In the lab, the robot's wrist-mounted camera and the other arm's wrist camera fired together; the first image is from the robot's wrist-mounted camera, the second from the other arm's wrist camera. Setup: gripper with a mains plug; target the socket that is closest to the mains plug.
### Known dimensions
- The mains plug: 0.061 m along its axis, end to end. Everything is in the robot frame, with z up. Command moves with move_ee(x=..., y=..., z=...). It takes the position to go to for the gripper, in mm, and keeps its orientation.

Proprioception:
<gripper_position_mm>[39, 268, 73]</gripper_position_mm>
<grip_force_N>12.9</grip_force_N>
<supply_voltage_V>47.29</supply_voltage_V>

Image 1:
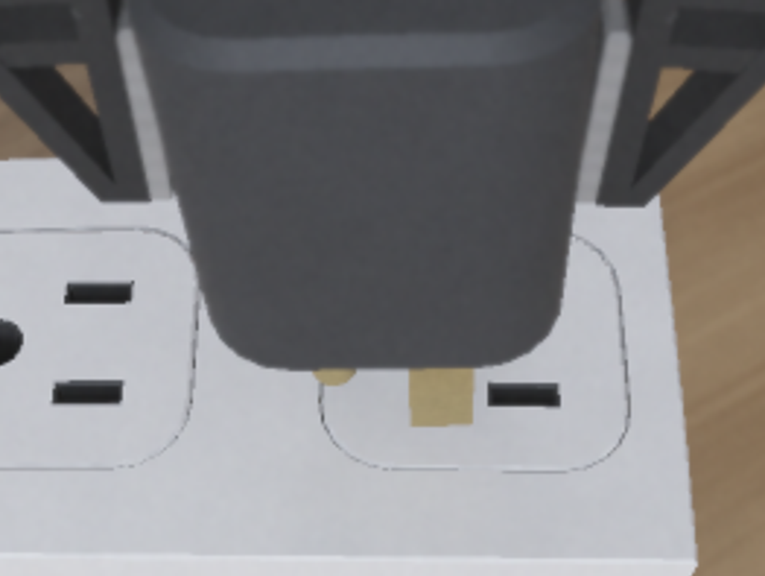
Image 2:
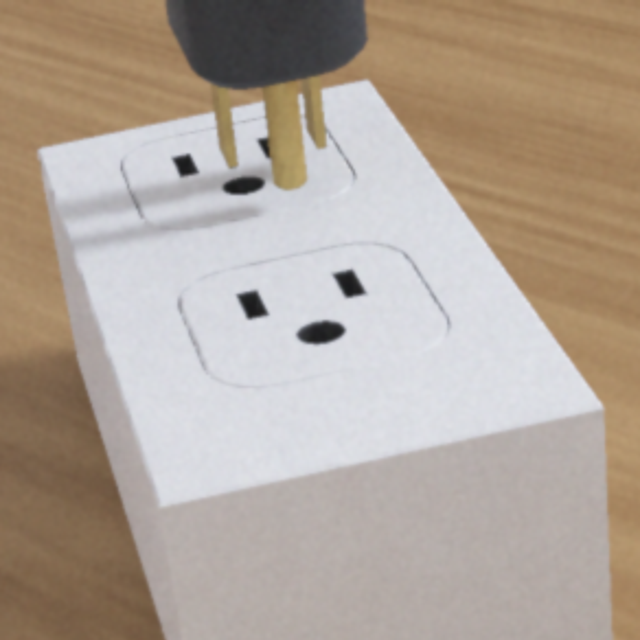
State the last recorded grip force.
12.9 N
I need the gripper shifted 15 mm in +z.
move_ee(x=39, y=268, z=88)
